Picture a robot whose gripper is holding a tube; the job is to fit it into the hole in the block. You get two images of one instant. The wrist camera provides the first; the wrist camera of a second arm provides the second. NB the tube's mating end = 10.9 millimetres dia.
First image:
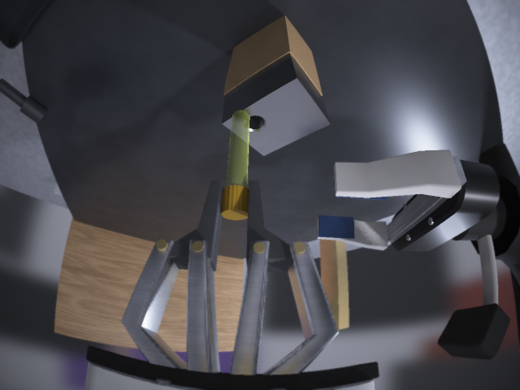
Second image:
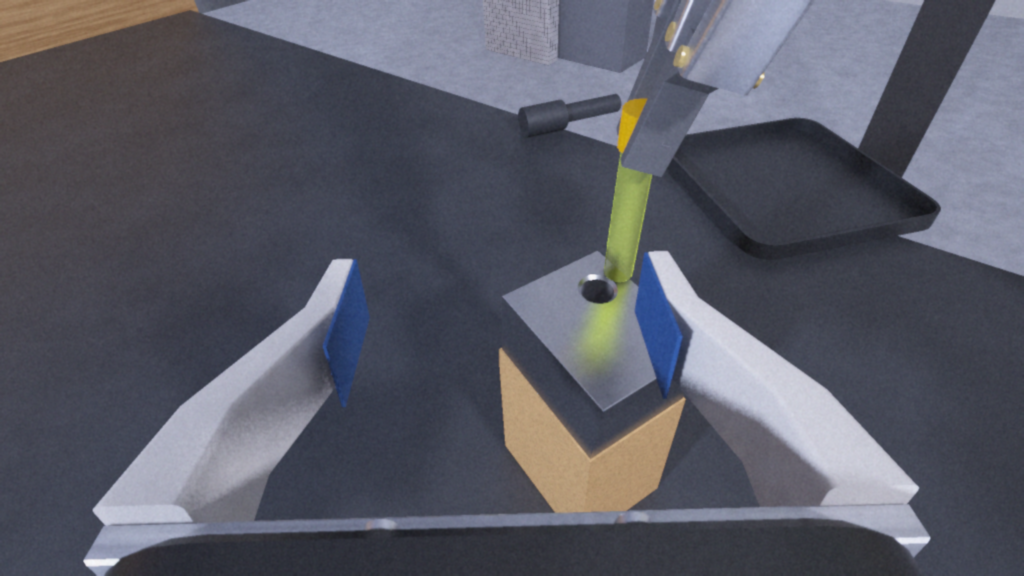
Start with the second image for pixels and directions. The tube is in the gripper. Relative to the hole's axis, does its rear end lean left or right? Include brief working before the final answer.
Tip at [617, 273]
30 mm back along its center line: [628, 209]
If it were straight, that would be at [631, 211]
The difference has a component of 3.4 px left
At about 2.98 px/mm, that's 3.4 / 2.98 = 1.1 mm
Its rear end leans asin(1.1 / 30) = 2° that way, so its tip points right
Answer: Left
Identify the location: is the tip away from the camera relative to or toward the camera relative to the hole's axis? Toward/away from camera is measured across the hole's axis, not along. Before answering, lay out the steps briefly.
The second image: tip at [617, 273], hole at [597, 289]
The first image: tip at [241, 115], hole at [254, 123]
Let g be the gap along the axis, d the offset away from the second image's camera, and s the offset to the right in the second image
s ≈ 6.1 mm
In the second image it looks 7.3 mm out along the axis: 0.7 g + 0.72 d - 0.02 s = 7.3
In the first image it looks -8.5 mm across the axis (right is positive): -0.98 d + 0.2 s = -8.5
Solving: g = 0.4 mm, d = 9.9 mm
Answer: Away
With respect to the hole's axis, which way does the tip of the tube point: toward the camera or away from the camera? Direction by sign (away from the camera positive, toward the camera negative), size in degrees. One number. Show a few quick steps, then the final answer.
Tip at [617, 273]
30 mm back along its center line: [628, 209]
If it were straight, that would be at [631, 211]
The difference has a component of 1.5 px away from the camera
At about 1.8 px/mm, that's 1.5 / 1.8 = 0.8 mm
Its rear end leans asin(0.8 / 30) = 2° that way, so its tip points toward the camera
Answer: -2
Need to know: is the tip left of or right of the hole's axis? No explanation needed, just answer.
Right
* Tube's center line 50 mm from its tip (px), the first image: [236, 184]
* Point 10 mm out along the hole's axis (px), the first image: [255, 134]
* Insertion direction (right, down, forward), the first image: [-0.03, -0.88, 0.48]
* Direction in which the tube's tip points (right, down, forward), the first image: [0.00, -0.89, 0.45]
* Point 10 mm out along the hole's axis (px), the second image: [601, 269]
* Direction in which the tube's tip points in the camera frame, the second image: [0.03, 0.71, 0.71]
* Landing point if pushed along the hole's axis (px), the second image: [617, 274]
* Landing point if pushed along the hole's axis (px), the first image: [241, 115]
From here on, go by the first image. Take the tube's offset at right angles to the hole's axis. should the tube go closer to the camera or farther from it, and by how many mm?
farther from the camera, 7.6 mm
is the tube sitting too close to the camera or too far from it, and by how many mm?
too close to the camera, 7.6 mm
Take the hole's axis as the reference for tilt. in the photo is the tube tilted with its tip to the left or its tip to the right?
right
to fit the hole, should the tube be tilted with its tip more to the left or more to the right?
left
